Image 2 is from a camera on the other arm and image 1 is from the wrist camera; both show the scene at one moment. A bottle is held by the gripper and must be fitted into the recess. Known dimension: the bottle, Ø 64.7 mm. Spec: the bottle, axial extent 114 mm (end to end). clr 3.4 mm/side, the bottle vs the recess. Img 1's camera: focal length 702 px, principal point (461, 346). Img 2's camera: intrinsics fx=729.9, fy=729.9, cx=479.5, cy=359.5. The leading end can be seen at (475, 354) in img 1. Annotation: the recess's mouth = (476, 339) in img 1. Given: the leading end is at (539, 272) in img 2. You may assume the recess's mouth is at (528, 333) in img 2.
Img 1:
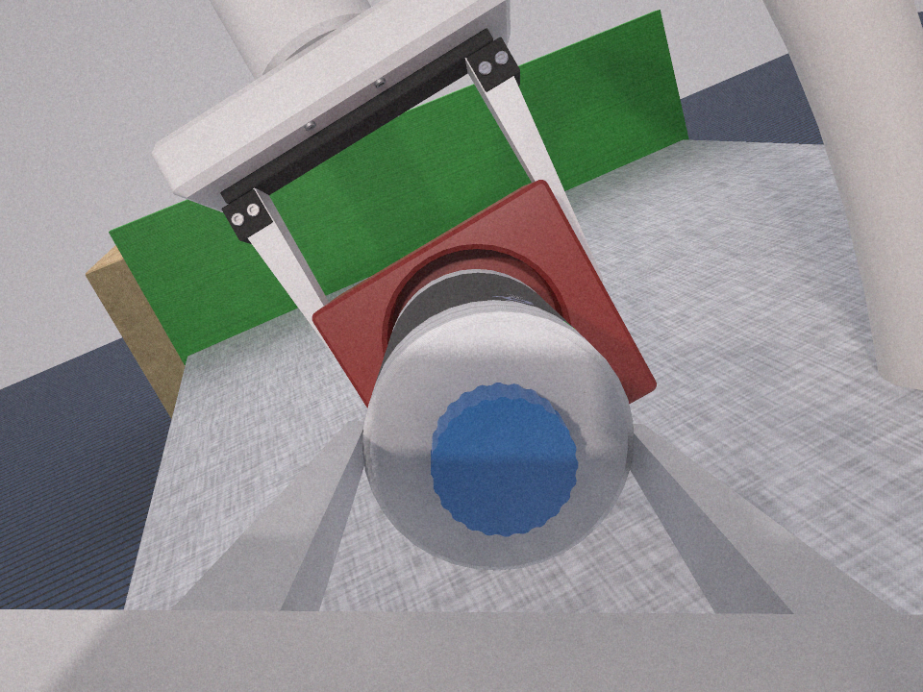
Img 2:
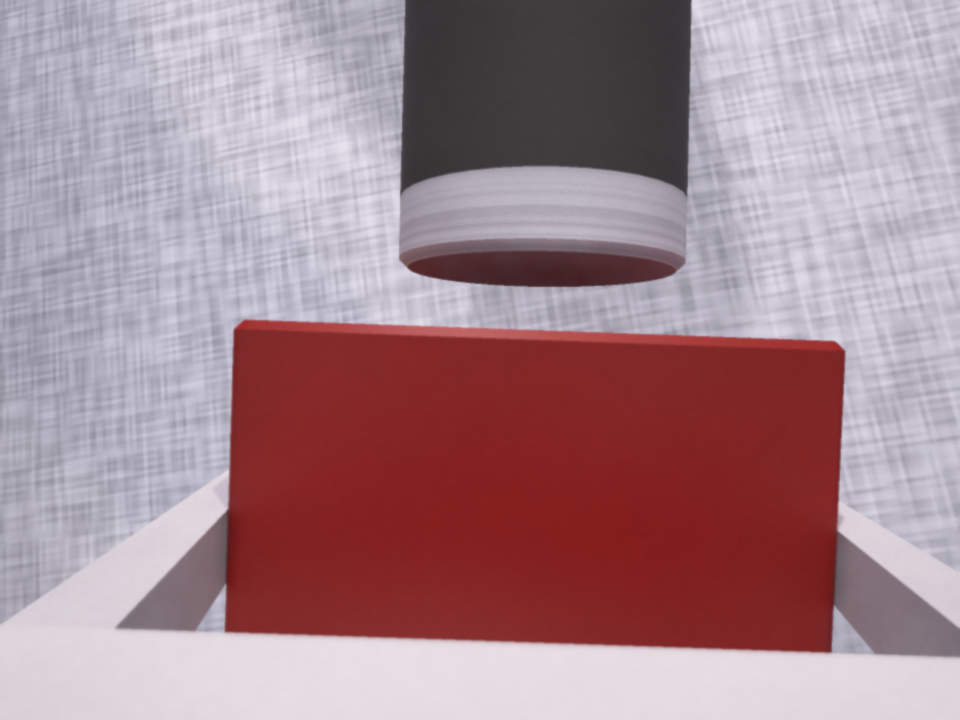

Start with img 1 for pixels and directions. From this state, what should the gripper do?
Shift the bottle 2.9 mm up in the image. Then slide it straight in.
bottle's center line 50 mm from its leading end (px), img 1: (484, 389)
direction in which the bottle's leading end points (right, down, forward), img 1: [-0.04, -0.21, 0.98]
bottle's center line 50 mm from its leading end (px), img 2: (544, 55)
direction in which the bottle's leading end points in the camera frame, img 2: [-0.02, 1.00, -0.01]
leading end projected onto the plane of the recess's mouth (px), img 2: (537, 334)
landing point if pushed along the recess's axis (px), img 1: (474, 347)

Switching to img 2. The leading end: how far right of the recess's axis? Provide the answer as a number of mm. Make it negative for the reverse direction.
+2.1

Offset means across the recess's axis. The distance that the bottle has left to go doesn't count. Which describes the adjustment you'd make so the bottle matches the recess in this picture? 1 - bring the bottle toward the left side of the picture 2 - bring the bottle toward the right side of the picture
1
